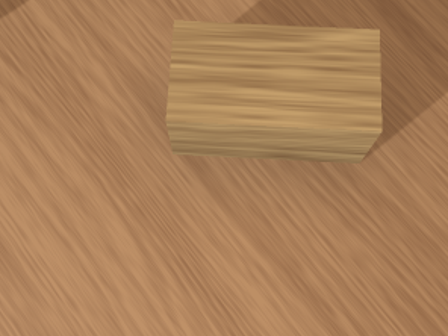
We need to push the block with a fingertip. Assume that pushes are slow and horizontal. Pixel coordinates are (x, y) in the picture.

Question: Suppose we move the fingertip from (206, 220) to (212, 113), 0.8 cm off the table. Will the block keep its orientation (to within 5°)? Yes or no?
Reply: No
